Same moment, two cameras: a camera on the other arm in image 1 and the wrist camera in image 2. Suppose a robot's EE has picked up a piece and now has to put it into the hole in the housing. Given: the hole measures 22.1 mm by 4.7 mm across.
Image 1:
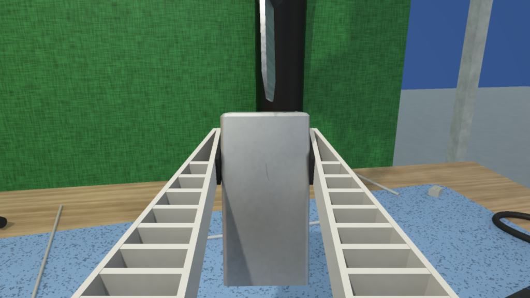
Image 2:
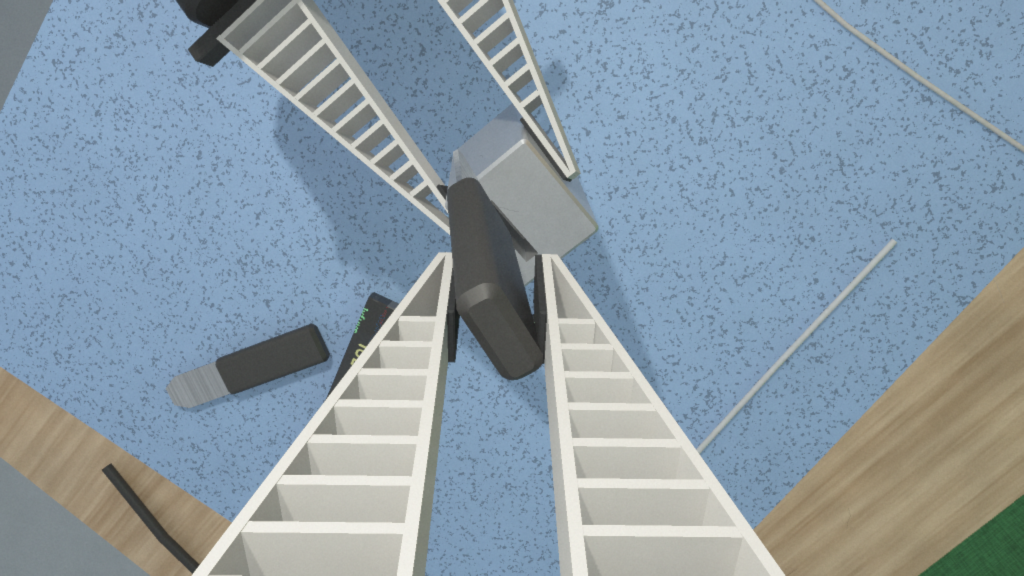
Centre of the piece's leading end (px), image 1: (269, 100)
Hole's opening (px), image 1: (278, 112)
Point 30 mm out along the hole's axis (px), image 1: (278, 35)
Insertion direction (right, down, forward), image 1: [0.01, 0.99, 0.11]
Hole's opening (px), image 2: (509, 231)
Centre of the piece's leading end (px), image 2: (470, 170)
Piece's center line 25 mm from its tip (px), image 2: (476, 200)
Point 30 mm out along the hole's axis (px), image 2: (512, 268)
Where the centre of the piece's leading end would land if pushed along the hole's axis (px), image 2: (471, 166)
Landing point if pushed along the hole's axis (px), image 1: (269, 113)
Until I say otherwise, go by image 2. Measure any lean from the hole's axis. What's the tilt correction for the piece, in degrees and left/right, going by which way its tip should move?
4° right
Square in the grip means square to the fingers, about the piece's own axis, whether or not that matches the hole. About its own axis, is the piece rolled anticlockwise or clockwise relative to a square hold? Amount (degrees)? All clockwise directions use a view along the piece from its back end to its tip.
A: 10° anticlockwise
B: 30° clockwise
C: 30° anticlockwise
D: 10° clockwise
C
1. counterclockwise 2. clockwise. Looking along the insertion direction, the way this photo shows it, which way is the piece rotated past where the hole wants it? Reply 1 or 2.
2
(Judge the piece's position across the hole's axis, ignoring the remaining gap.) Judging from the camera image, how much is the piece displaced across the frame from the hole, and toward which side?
11.0 mm toward the left
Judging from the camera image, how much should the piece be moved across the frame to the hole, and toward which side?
11.0 mm toward the right
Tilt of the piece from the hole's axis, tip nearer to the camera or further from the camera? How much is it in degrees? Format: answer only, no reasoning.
4° nearer
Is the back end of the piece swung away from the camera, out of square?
Yes
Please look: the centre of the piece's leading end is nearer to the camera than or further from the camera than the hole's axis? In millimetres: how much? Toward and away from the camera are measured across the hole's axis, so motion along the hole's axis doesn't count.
20.4 mm nearer
